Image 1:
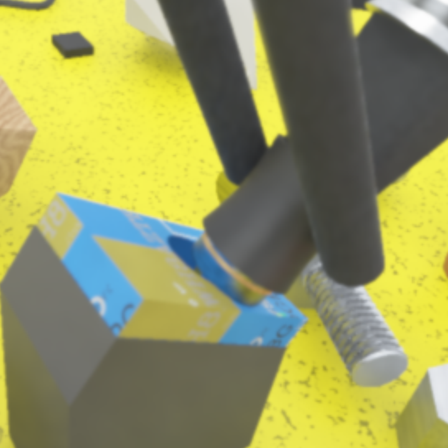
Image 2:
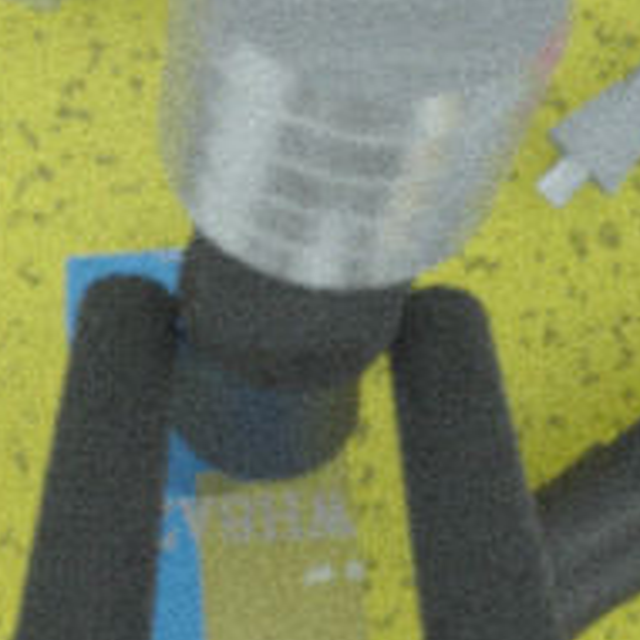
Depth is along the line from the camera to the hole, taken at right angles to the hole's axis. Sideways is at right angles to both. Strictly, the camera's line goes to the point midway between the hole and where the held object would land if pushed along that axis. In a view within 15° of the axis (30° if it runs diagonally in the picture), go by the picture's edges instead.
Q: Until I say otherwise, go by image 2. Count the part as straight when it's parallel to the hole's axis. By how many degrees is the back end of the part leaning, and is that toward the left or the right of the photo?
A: 7°, toward the right.
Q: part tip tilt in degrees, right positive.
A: -7
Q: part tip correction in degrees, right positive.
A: 7
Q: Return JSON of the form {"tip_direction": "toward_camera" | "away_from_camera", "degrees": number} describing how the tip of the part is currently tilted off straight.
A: {"tip_direction": "toward_camera", "degrees": 2}
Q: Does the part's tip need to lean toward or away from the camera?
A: It needs to lean away from the camera.
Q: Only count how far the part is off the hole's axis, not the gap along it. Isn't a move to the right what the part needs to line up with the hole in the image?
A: No
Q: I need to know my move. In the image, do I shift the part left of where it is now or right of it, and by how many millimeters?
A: Left of it, 5.8 mm
